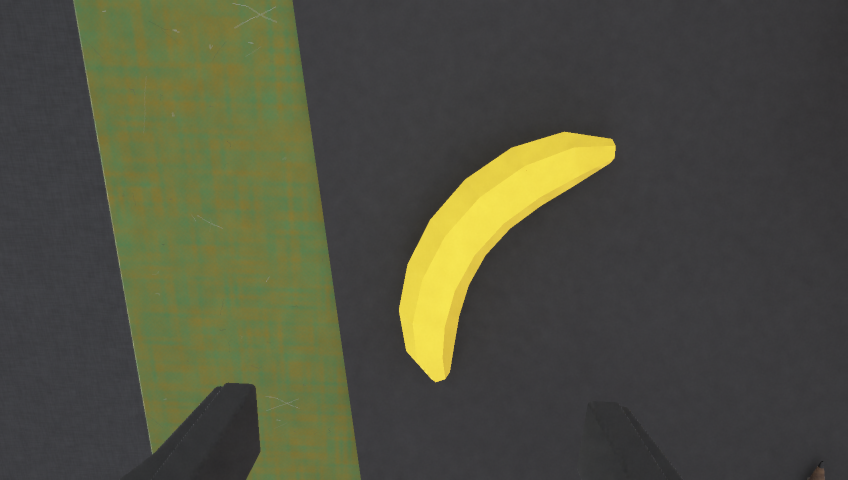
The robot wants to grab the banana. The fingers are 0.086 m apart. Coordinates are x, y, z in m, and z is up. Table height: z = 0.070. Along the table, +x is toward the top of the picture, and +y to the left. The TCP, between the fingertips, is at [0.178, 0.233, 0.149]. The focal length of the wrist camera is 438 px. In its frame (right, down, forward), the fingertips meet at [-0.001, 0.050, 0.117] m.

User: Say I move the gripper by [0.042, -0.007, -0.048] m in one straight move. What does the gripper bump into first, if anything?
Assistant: Nothing
